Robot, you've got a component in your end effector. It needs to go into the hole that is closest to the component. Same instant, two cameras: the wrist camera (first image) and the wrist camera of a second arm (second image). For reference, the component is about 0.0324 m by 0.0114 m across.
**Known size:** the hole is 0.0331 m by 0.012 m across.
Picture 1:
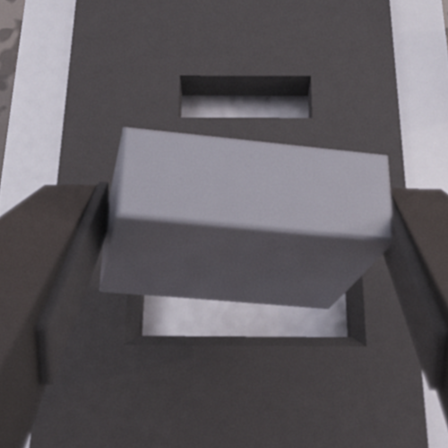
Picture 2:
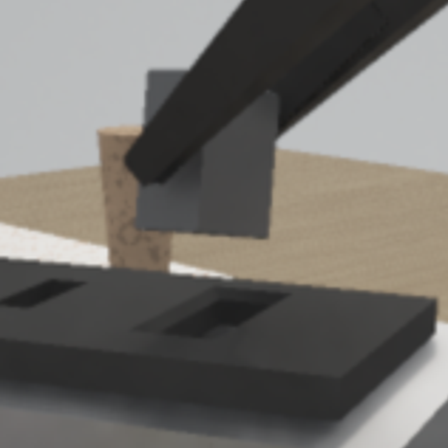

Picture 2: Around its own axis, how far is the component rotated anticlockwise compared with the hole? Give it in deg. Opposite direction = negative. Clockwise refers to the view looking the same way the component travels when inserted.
0

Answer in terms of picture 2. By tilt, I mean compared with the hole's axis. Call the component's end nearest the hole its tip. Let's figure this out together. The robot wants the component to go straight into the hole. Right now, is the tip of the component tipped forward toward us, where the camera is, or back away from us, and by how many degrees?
Forward toward us, 11 degrees.

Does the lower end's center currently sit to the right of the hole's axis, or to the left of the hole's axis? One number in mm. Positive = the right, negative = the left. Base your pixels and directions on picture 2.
-1.8

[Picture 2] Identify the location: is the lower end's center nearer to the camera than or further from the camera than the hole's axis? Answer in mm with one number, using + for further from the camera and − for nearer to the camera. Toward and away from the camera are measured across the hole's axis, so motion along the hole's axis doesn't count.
-3.7

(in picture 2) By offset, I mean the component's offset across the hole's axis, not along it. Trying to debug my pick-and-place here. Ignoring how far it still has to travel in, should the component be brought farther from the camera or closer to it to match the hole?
Farther

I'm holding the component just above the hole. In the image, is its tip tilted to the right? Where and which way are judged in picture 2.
No
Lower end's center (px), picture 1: [216, 263]
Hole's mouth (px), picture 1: [245, 294]
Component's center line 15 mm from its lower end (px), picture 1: [238, 222]
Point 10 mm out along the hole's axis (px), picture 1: [245, 274]
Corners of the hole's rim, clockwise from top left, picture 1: [141, 257], [348, 259], [352, 333], [137, 332]
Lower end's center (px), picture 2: [205, 234]
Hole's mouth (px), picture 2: [214, 310]
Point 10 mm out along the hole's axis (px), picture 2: [215, 256]
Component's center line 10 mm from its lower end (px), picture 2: [209, 177]
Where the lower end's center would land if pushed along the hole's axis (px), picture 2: [204, 315]
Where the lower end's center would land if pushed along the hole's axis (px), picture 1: [218, 293]
